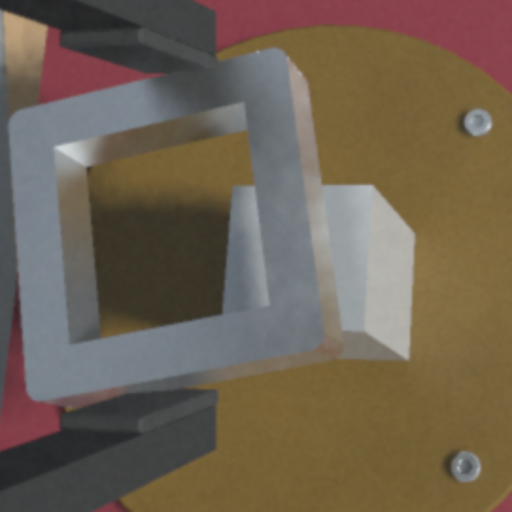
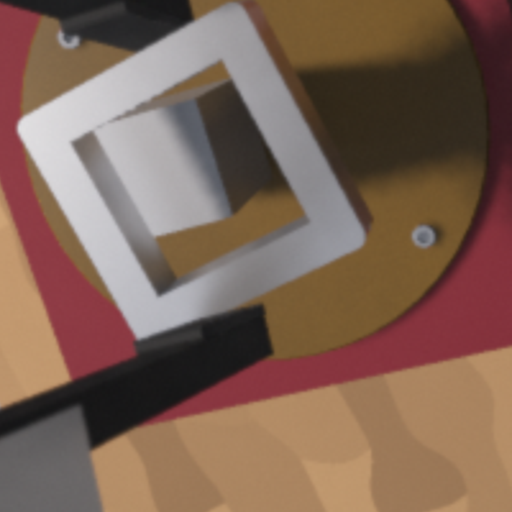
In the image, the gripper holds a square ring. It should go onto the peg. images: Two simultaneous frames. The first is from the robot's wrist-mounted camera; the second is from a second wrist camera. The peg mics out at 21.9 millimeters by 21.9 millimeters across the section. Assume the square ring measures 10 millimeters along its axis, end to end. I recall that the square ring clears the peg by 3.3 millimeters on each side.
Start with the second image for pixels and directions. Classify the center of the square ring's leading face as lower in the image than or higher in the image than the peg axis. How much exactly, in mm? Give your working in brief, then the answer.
Leading end at (206, 168), peg at (157, 173)
Gap along the axis ≈ 11.5 mm
Pushed straight on, it lands at (225, 154)
Its miss has a component of 21.2 px toward the top of the picture
Scale that way ≈ 5.54 px/mm
Offset = 21.2 / 5.54 = 3.8 mm
=> 3.8 mm higher

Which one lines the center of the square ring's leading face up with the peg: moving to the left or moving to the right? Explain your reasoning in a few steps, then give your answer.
Leading end at (206, 168), peg at (157, 173)
Gap along the axis ≈ 11.5 mm
Pushed straight on, it lands at (225, 154)
Its miss has a component of 68.7 px to the right
Scale that way ≈ 5.47 px/mm
Offset = 68.7 / 5.47 = 12.6 mm
=> left

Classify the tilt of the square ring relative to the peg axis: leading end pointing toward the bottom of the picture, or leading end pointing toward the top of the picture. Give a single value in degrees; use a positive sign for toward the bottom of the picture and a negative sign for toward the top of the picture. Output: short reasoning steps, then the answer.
Leading end at (206, 168)
10 mm back along its center line: (188, 182)
If it were straight, that would be at (188, 182)
The difference has a component of 0.1 px toward the top of the picture
At about 6.25 px/mm, that's 0.1 / 6.25 = 0.0 mm
Its tail end leans asin(0.0 / 10) = 0° that way
=> 0

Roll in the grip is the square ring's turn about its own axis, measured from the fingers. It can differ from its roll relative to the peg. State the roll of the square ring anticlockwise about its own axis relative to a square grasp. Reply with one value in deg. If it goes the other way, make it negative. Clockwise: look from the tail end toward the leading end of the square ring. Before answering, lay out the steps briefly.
Across its leading end, its midline runs from (144, 55) to (267, 278)
Square in the fingers, that would run from (167, 45) to (244, 286)
So it's rolled about 12° anticlockwise
=> 12

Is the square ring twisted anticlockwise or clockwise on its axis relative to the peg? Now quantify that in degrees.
12° anticlockwise

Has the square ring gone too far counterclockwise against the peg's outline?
Yes
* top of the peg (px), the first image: (296, 256)
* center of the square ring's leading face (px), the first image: (185, 239)
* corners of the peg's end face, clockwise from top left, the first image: (232, 186), (372, 184), (364, 331), (221, 328)
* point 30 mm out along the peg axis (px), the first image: (227, 206)
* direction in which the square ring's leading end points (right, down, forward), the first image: [0.26, 0.23, 0.94]
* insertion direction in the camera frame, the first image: [0.26, 0.23, 0.94]
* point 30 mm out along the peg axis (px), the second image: (92, 216)
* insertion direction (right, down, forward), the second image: [0.16, -0.22, 0.96]
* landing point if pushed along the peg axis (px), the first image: (213, 256)

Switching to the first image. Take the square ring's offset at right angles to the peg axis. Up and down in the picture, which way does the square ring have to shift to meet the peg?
Down
